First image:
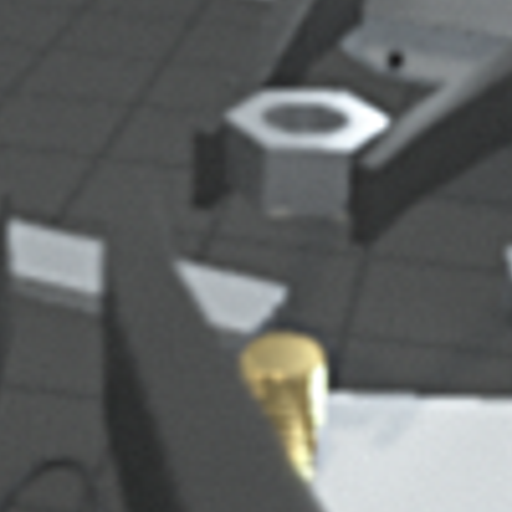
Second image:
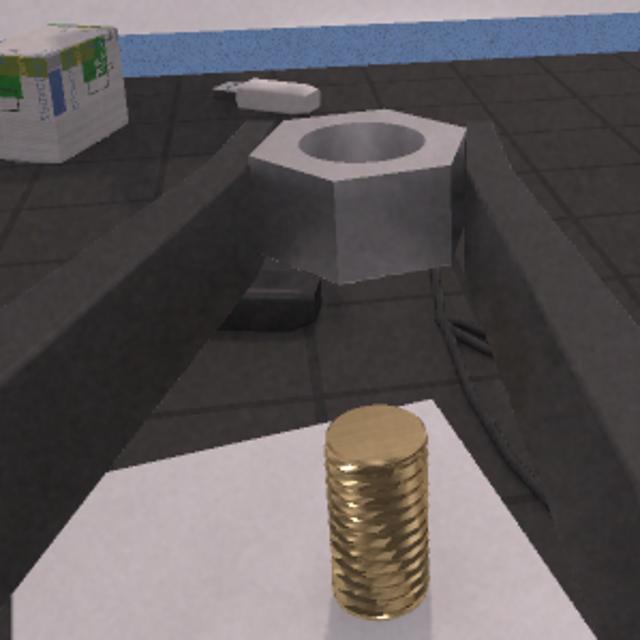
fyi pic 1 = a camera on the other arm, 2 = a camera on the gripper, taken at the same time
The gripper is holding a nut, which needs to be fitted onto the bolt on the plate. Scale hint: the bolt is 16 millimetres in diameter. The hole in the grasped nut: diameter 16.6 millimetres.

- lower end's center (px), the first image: [302, 185]
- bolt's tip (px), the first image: [283, 354]
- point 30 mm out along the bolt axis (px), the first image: [291, 216]
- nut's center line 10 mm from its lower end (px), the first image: [305, 136]
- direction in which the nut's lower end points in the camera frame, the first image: [-0.03, 0.88, 0.47]
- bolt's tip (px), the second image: [375, 431]
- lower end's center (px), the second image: [365, 237]
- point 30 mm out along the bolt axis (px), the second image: [369, 250]
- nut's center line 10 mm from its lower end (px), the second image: [363, 167]
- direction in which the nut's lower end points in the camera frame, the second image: [0.00, 0.94, 0.34]
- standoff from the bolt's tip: 34.2 mm
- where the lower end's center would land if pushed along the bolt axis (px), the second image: [373, 451]
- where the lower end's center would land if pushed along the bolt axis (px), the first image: [292, 342]

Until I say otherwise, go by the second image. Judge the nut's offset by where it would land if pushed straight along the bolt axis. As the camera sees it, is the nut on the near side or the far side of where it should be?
the near side

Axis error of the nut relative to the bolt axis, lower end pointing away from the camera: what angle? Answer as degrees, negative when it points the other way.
0

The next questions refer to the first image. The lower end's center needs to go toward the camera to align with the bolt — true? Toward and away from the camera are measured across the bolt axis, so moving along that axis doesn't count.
yes
